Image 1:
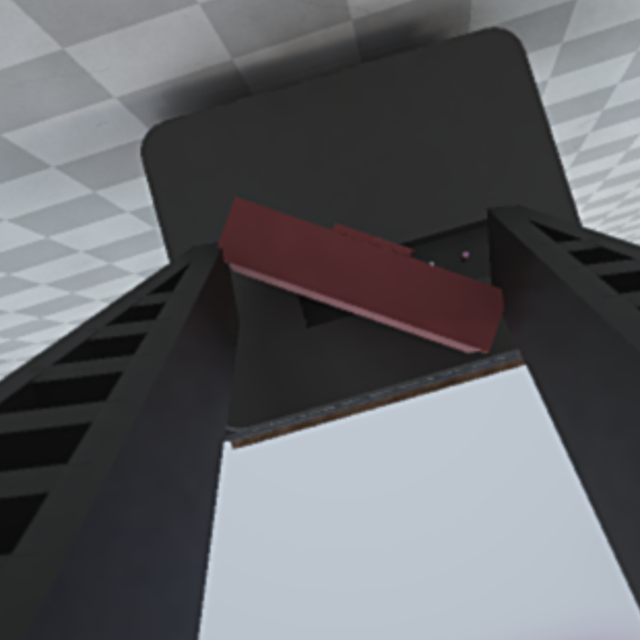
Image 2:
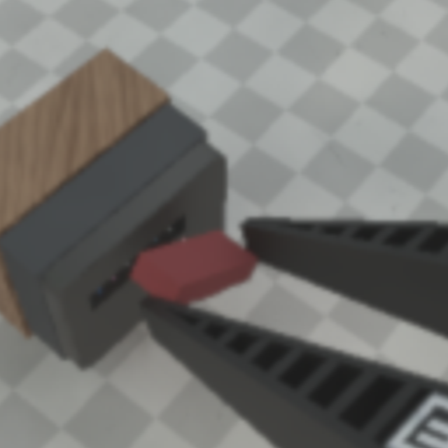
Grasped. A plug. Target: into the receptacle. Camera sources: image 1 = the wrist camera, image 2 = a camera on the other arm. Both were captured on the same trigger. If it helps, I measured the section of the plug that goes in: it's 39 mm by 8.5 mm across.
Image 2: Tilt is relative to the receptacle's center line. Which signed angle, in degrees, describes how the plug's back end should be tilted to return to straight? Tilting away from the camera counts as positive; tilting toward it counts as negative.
+3°
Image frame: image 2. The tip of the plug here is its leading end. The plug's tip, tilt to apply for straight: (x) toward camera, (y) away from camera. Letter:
x
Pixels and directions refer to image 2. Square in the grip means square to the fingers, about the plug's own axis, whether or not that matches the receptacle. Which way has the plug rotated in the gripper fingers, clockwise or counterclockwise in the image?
Clockwise
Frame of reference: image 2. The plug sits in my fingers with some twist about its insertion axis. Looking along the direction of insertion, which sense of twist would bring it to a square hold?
Counterclockwise
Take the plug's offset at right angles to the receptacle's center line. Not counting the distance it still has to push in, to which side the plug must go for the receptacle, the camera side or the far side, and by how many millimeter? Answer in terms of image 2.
To the camera side, 2.3 mm.
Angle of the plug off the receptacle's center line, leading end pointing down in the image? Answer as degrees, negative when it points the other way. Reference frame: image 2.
1
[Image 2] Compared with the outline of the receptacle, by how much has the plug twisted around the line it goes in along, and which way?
Clockwise, 35°.
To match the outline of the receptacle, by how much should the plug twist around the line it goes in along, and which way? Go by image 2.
Anticlockwise, 35°.
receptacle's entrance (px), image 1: x=414, y=268
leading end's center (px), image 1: x=360, y=286
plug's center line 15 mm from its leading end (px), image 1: x=361, y=275
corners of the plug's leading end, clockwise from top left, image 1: x=253, y=221, x=485, y=301, x=468, y=352, x=235, y=271
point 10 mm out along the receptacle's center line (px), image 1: x=418, y=257
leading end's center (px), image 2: x=176, y=251
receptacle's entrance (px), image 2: x=139, y=261
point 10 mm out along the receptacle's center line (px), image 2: x=163, y=281
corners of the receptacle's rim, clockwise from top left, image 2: x=88, y=297, x=185, y=213, x=186, y=229, x=92, y=312
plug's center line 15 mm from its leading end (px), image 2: x=213, y=280
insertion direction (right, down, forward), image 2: [-0.73, -0.58, 0.35]
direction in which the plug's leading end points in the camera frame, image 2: [-0.73, -0.56, 0.39]
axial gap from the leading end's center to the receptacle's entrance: 6.3 mm
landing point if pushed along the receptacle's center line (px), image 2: x=162, y=239
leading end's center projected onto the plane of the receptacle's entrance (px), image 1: x=360, y=292
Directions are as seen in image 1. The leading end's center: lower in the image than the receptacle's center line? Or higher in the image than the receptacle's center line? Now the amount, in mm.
lower, 4.0 mm
